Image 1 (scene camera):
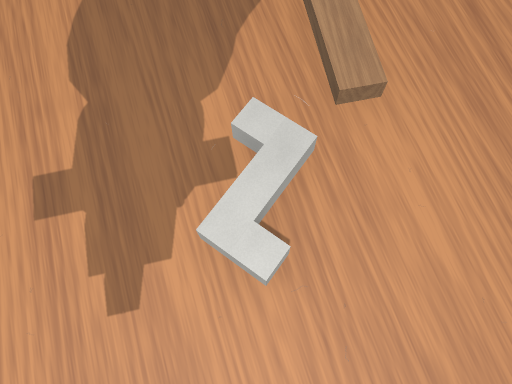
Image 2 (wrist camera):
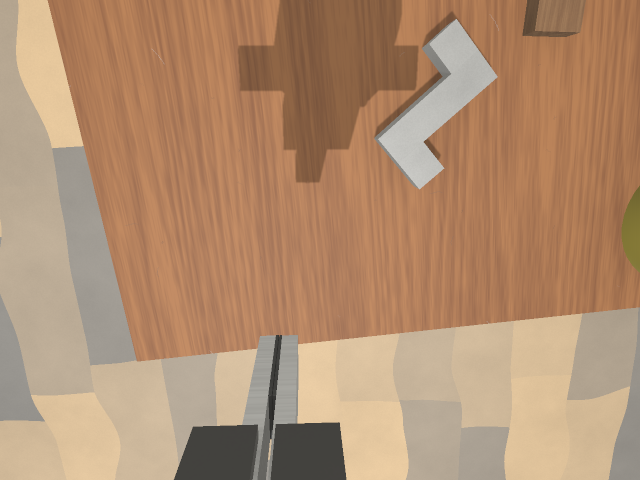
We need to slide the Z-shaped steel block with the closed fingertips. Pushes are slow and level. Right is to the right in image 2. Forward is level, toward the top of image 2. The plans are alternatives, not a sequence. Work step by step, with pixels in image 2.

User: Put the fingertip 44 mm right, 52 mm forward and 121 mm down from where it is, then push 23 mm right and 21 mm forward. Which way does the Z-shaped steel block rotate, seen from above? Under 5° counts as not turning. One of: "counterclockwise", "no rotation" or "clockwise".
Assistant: Center of mass: (433, 108)
Path: (359, 172) to (398, 138)
The line of the push goes through the center of mass.
That leaves almost no lever to turn it.
Answer: no rotation

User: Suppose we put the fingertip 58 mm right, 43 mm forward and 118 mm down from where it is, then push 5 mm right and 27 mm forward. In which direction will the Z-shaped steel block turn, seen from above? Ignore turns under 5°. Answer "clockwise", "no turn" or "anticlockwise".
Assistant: Center of mass: (433, 108)
Path: (381, 188) to (391, 142)
Looking along the push, its line passes 20 mm left of the center of mass.
Pushing on the left turns it clockwise.
Answer: clockwise

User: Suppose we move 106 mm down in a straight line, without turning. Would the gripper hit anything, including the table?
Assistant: Path of the gripper's tip: (279, 353) to (289, 261)
Height above the table: 126 mm to 20 mm
Nothing is in the way.
Answer: No.

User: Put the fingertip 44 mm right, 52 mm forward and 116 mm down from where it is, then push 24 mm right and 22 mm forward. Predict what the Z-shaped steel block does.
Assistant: Center of mass: (433, 108)
Path: (360, 173) to (402, 137)
The line of the push goes through the center of mass.
That leaves almost no lever to turn it.
Answer: It slides along with almost no turn.

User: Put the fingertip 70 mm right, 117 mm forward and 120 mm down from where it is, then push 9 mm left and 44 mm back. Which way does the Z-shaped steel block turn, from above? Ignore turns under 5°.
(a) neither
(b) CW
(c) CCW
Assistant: Center of mass: (433, 108)
Path: (408, 59) to (388, 137)
Looking along the push, its line passes 21 mm right of the center of mass.
Pushing on the right turns it counterclockwise.
Answer: c
